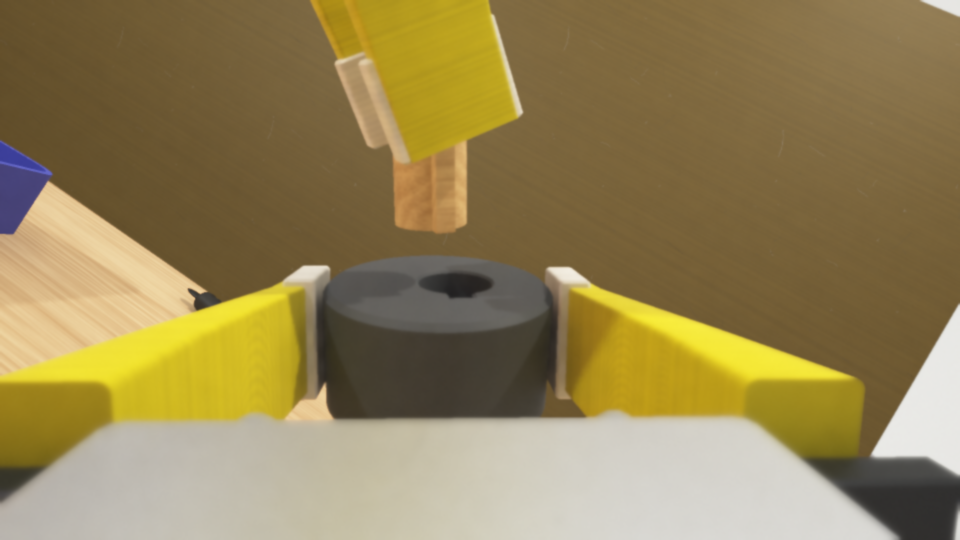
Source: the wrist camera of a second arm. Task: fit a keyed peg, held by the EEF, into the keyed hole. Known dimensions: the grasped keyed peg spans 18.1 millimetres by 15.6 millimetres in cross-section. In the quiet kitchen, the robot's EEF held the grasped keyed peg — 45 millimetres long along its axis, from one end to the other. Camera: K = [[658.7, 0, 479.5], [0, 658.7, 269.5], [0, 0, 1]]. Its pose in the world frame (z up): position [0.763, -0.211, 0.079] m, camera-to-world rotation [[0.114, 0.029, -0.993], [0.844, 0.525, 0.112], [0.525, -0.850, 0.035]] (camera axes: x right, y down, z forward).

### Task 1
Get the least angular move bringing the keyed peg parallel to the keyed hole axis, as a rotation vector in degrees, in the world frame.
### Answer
[-2, 0, 1]

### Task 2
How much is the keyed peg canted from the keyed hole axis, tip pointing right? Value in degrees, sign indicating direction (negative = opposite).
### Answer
+2

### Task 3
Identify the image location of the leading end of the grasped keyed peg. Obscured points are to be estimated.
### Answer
[430, 222]

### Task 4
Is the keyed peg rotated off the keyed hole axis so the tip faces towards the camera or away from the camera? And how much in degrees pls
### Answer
0°

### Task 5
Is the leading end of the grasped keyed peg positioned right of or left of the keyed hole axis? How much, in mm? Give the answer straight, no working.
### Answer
5.7 mm left

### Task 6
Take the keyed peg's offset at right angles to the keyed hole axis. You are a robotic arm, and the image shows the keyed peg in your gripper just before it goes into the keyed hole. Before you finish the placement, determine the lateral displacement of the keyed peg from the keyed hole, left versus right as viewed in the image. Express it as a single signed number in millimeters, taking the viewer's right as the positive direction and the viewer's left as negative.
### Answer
-5.7 mm

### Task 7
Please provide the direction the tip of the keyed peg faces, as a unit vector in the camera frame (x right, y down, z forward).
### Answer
[0.00, 0.96, 0.28]

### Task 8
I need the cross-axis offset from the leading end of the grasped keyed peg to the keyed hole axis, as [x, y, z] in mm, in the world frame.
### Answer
[0.1, 4.9, 3.0]

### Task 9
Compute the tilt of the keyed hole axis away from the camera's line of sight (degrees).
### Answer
72

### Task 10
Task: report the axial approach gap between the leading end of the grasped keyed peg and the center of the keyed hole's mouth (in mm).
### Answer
13.5

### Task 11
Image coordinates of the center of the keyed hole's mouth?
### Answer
[455, 281]

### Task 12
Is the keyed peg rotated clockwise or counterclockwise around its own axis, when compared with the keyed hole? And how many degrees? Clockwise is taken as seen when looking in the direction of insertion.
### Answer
12° counterclockwise

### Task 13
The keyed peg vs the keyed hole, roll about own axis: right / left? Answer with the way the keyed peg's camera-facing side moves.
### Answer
Right

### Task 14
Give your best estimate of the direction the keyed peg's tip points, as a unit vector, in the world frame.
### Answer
[-0.25, 0.53, -0.81]

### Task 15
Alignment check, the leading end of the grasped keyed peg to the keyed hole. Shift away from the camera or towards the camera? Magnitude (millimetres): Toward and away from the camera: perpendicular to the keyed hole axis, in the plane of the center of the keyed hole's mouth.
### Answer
0.3 mm away

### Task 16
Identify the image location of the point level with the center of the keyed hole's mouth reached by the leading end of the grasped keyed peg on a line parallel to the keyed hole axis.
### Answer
[429, 281]

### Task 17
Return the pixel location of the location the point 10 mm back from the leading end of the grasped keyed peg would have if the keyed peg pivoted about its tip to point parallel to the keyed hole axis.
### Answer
[431, 177]
